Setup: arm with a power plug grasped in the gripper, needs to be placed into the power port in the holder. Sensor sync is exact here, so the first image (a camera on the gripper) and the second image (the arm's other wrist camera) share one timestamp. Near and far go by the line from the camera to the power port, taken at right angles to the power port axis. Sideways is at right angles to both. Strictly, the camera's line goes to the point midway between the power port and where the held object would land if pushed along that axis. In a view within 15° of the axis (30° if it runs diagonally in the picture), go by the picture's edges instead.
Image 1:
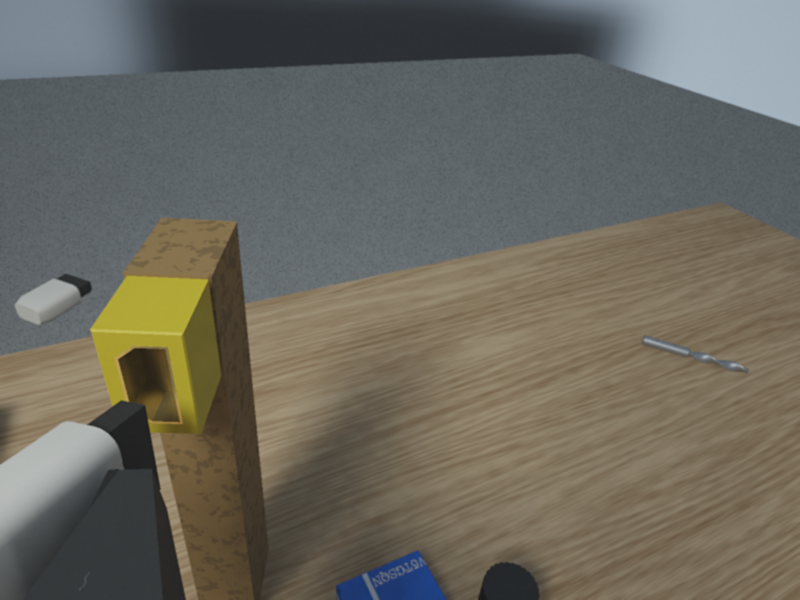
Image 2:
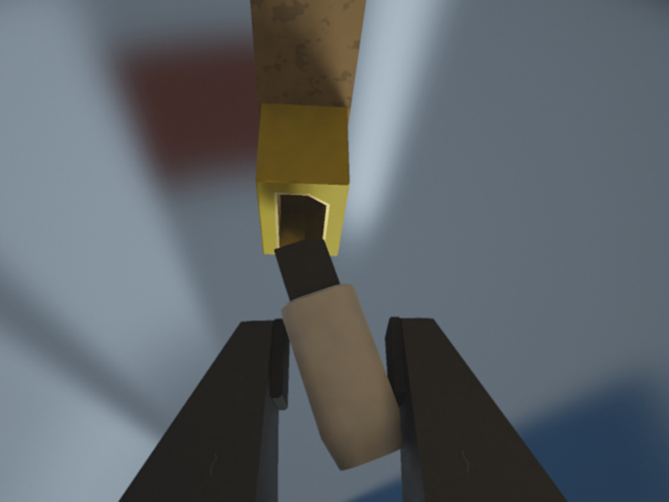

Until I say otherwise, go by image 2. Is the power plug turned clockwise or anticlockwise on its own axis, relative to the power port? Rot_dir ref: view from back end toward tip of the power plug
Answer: anticlockwise

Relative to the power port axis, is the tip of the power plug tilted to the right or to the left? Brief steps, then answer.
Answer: Tip at (301, 257)
30 mm back along its center line: (349, 398)
If it were straight, that would be at (297, 403)
The difference has a component of 52.8 px to the right
At about 5.35 px/mm, that's 52.8 / 5.35 = 9.9 mm
Its back end leans asin(9.9 / 30) = 19° that way, so its tip points to the left
Final answer: left

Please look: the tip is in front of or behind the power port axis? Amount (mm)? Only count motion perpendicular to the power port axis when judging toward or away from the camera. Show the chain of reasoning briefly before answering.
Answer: Image 2: tip at (301, 257), power port at (301, 223)
Image 1: tip at (134, 443), power port at (148, 386)
Let g be the gap along the axis, d the offset away from image 2's camera, and s the offset to the right in image 2
s ≈ 0.1 mm
In image 2 it looks 7.1 mm out along the axis: 0.84 g + 0.54 d = 7.1
In image 1 it looks 12.1 mm out along the axis: 0.73 g - 0.61 d + 0.32 s = 12.1
Solving: g = 12.0 mm, d = -5.5 mm
Final answer: 5.5 mm in front

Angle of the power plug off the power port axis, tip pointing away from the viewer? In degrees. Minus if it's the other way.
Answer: -11
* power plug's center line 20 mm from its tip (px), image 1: (59, 506)
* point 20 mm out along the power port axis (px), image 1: (115, 455)
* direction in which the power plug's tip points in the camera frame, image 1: [0.30, -0.36, 0.88]
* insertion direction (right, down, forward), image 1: [-0.02, -0.56, 0.83]
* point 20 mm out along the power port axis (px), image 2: (299, 303)
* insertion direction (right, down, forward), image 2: [-0.01, -0.87, 0.49]
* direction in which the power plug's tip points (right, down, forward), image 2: [-0.33, -0.90, 0.28]
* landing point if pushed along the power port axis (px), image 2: (302, 210)
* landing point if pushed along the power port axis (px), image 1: (152, 403)
